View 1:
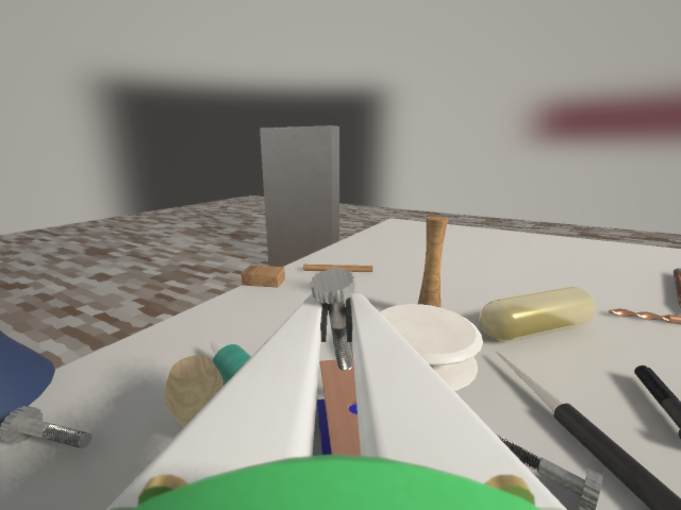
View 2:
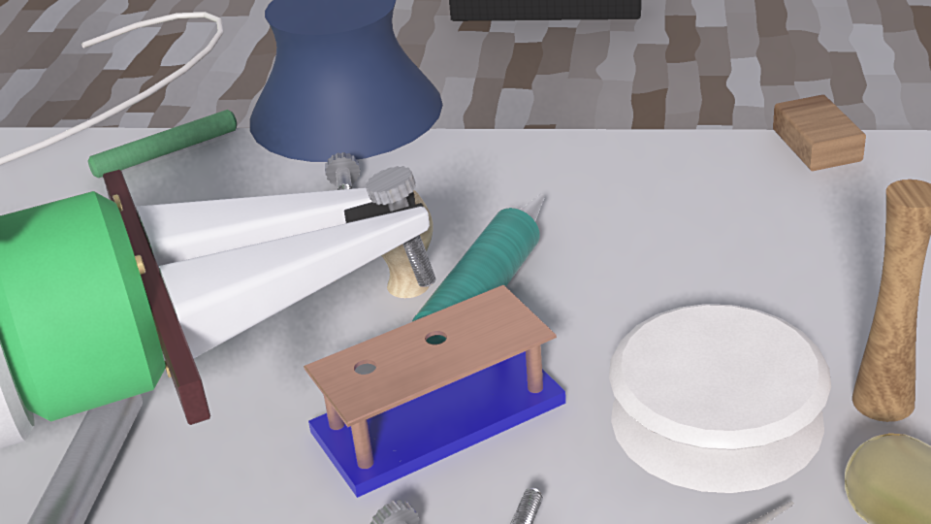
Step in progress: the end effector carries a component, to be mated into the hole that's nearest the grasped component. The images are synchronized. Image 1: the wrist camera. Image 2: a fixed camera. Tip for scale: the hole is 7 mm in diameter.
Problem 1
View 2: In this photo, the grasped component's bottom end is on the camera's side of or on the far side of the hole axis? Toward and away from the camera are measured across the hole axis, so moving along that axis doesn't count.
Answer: Far side
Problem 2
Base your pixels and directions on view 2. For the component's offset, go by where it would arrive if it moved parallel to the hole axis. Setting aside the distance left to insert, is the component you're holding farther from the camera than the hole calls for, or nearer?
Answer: Farther
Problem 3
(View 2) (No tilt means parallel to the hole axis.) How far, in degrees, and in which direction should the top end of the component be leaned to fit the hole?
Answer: 12° to the right
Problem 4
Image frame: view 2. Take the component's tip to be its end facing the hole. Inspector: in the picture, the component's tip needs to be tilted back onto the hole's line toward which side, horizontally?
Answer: Left
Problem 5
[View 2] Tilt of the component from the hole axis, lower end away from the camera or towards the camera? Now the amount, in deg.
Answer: Towards, 4 degrees
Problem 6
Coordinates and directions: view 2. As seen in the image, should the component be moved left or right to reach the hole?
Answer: Right
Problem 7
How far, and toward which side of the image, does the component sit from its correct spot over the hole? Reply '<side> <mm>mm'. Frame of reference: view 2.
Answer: left 0.6mm
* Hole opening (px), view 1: (357, 407)
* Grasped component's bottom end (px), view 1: (345, 365)
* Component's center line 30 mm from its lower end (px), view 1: (335, 299)
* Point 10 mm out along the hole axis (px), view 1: (357, 385)
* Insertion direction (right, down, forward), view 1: [0.00, 0.96, 0.29]
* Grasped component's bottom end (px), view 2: (427, 281)
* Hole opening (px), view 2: (435, 337)
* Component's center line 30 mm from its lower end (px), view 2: (396, 201)
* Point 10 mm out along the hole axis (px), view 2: (433, 312)
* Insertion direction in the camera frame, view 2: [0.08, 0.81, 0.58]
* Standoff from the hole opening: 18.5 mm
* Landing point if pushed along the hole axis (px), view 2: (432, 328)
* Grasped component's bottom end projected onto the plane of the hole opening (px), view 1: (344, 405)
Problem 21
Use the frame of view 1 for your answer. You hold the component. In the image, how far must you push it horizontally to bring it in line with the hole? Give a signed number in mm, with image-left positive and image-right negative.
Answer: -4.7 mm
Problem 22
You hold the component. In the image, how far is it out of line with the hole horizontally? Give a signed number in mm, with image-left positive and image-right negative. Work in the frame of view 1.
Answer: +4.7 mm
